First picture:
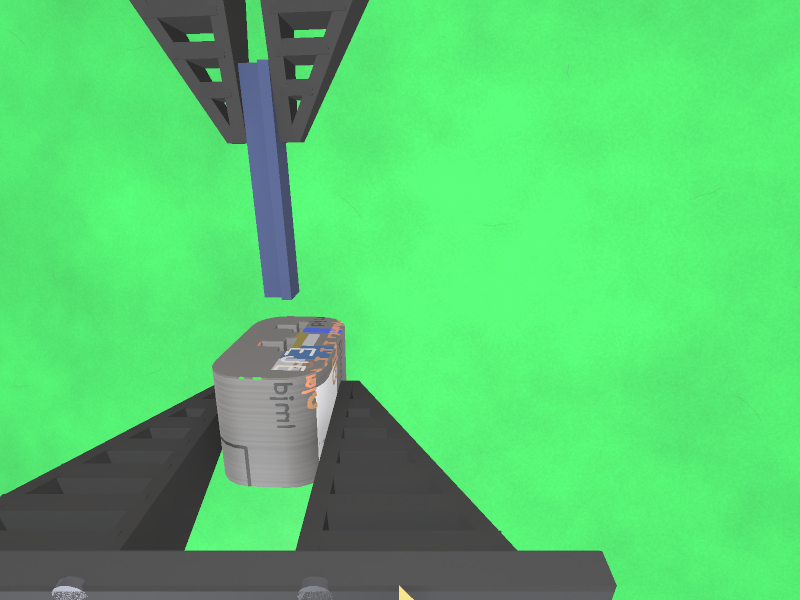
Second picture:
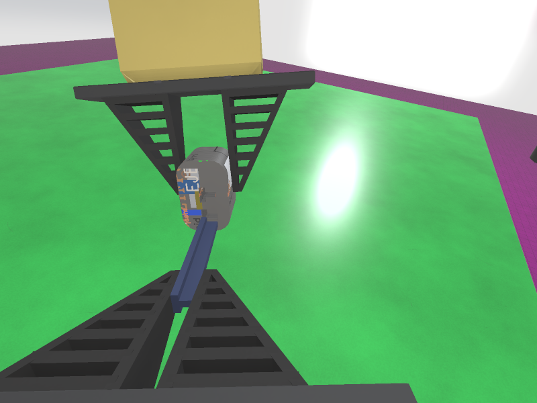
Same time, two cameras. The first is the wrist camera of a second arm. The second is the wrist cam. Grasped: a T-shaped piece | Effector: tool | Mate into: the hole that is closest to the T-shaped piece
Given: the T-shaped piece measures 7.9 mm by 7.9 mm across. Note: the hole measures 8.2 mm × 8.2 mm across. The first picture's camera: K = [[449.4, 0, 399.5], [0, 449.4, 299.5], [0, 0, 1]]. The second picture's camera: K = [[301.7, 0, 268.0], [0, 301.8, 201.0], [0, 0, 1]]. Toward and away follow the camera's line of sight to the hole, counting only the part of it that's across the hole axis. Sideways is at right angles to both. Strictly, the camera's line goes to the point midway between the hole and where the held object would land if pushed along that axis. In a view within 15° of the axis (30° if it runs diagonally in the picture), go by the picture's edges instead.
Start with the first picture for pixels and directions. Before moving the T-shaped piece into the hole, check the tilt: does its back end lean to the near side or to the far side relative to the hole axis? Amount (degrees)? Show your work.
Leading end at (281, 295)
50 mm back along its center line: (259, 91)
If it were straight, that would be at (266, 91)
The difference has a component of 0.3 px to the far side
At about 0.63 px/mm, that's 0.3 / 0.63 = 0.5 mm
Its back end leans asin(0.5 / 50) = 1° that way, so its leading end points to the near side
=> 1° to the far side

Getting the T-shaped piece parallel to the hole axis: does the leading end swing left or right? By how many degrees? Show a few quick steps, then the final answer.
Leading end at (281, 295)
50 mm back along its center line: (259, 91)
If it were straight, that would be at (266, 91)
The difference has a component of 6.8 px left
At about 4.44 px/mm, that's 6.8 / 4.44 = 1.5 mm
Its back end leans asin(1.5 / 50) = 2° that way, so its leading end points right
=> 2° left

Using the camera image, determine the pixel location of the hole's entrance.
(290, 326)

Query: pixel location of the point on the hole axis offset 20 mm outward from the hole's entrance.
(285, 254)

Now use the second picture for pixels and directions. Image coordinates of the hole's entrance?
(209, 216)

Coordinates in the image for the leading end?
(209, 223)

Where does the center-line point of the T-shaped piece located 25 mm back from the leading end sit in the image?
(200, 251)

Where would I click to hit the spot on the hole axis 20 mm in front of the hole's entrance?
(201, 236)

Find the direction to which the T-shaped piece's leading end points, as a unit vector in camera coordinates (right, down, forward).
[-0.02, -0.42, 0.91]

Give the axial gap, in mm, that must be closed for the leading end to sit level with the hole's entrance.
8.8 mm

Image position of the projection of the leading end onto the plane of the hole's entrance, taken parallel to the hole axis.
(213, 215)

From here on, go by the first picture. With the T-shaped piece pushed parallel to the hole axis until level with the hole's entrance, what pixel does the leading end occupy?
(283, 326)

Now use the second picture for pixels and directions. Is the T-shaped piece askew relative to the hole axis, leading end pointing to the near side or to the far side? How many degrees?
1° to the far side
